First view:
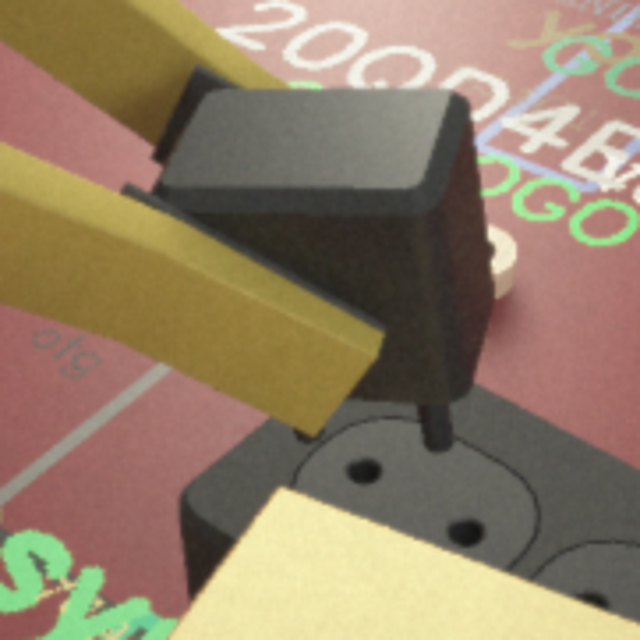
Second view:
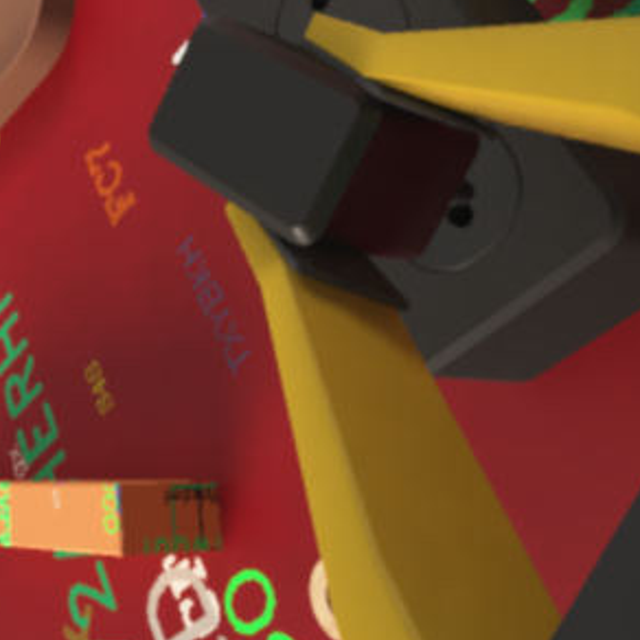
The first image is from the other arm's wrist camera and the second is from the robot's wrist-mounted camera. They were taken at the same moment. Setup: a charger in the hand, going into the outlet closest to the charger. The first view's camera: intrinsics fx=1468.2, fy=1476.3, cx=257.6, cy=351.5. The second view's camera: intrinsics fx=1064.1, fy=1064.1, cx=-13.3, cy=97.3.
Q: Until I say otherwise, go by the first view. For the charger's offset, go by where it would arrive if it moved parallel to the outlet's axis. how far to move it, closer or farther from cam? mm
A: farther, 0.9 mm

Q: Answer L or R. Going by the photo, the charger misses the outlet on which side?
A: L

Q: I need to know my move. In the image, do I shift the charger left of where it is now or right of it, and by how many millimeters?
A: Right of it, 5.9 mm

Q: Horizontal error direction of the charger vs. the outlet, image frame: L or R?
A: L

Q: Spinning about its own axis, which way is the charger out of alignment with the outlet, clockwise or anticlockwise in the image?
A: It's out anticlockwise.

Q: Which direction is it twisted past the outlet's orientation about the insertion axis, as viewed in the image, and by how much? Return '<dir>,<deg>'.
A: counterclockwise,25.6

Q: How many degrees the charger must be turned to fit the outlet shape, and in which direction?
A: 25.6° clockwise

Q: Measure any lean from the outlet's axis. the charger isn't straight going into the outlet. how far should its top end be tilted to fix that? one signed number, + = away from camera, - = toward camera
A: +1.6°

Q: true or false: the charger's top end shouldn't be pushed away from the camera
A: false

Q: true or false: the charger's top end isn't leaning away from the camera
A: true

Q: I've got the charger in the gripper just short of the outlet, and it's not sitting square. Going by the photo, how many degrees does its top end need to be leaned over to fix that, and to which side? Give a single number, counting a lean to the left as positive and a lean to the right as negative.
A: -9.0°

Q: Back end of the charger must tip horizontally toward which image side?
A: Right
